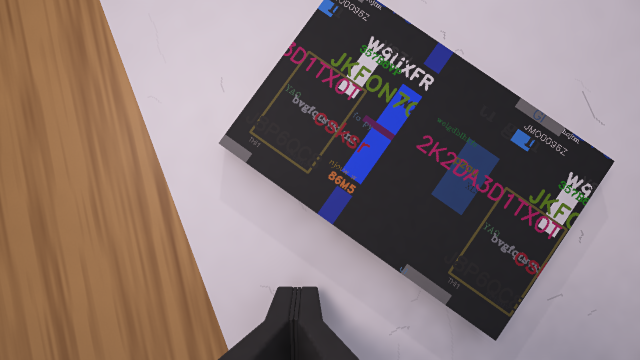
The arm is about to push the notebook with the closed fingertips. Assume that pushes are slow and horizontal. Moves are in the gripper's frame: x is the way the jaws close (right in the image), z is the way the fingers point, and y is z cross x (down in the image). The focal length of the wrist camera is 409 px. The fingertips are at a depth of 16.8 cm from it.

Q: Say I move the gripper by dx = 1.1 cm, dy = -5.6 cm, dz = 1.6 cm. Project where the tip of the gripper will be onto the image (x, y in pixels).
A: (324, 168)

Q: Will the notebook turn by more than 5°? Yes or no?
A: Yes
